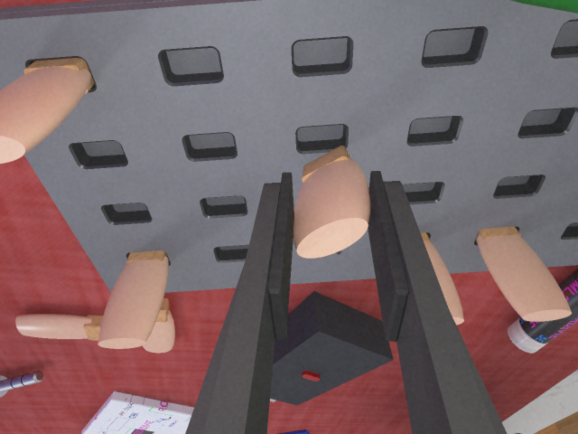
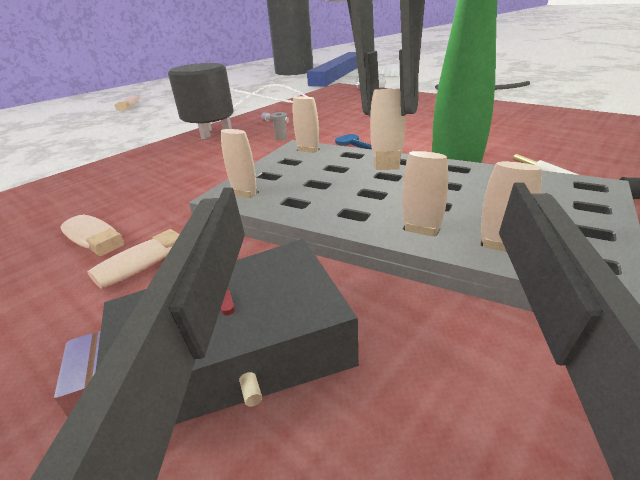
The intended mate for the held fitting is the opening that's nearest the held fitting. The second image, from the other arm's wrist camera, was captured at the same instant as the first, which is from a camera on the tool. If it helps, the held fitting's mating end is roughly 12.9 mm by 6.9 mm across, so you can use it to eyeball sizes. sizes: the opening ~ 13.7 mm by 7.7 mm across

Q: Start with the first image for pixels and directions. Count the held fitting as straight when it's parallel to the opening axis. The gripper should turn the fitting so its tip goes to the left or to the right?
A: So the tip goes to the left.
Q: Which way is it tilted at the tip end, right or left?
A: right
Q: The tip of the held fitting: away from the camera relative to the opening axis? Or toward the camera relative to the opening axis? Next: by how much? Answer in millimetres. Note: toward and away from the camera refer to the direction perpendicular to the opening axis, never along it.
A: 4.6 mm away
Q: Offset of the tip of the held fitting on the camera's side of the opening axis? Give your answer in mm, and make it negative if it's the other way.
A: -4.6
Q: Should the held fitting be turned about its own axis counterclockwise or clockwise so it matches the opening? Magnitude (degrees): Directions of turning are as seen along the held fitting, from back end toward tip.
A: 28 degrees clockwise
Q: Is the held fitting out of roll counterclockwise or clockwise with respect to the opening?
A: counterclockwise
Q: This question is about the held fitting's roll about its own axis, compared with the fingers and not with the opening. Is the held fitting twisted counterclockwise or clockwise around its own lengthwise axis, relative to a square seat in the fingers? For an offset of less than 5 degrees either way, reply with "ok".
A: counterclockwise
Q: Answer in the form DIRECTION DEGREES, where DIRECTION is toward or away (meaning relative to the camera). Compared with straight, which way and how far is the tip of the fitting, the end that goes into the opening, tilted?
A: away 16
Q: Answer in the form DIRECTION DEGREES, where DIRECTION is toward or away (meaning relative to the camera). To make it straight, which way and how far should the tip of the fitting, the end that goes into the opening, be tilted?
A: toward 16
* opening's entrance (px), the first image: [322, 139]
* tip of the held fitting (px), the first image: [328, 165]
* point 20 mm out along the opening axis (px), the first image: [330, 181]
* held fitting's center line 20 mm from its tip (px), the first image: [329, 194]
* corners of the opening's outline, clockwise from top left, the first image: [297, 128], [346, 125], [345, 149], [298, 152]
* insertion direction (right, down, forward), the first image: [-0.04, -0.67, 0.74]
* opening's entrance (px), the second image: [387, 176]
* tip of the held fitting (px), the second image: [387, 169]
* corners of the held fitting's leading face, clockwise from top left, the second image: [374, 168], [397, 167], [399, 169], [376, 170]
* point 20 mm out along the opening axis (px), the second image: [388, 141]
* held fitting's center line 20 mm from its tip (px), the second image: [387, 130]
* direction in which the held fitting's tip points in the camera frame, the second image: [0.03, 0.96, 0.28]
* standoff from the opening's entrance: 6.5 mm
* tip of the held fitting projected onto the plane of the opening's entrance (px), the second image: [386, 180]
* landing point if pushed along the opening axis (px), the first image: [325, 152]
